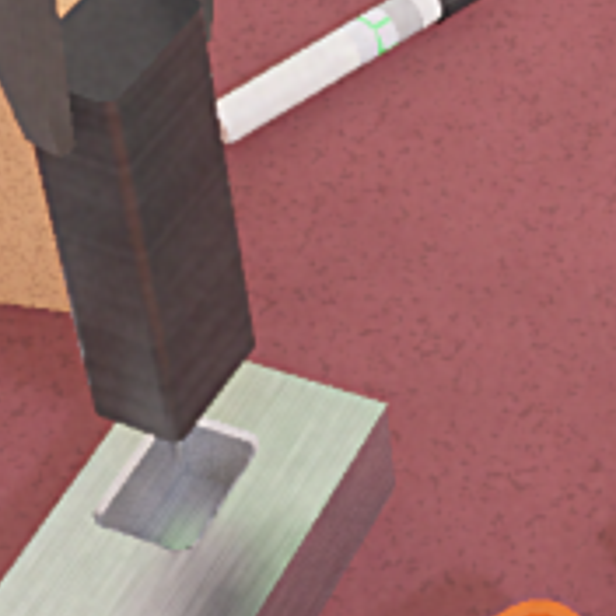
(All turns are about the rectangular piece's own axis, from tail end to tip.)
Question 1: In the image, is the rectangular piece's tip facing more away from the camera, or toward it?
away

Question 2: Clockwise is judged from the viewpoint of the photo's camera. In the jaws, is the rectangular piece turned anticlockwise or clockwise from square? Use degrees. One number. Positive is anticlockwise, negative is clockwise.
9
